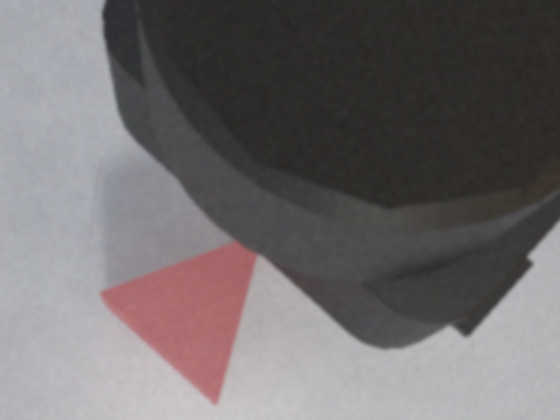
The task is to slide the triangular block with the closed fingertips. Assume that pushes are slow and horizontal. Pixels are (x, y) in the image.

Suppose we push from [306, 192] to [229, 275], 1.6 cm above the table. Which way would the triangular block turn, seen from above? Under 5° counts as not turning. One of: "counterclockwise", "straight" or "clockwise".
straight
